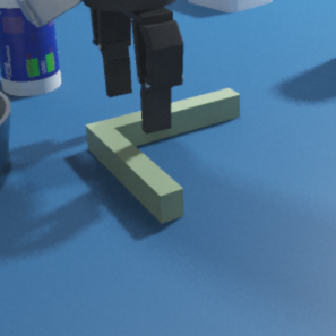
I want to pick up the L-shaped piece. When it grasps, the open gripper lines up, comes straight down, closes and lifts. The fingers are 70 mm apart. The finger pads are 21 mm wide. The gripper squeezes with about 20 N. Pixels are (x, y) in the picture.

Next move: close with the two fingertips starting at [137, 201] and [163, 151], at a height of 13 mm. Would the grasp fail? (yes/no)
no
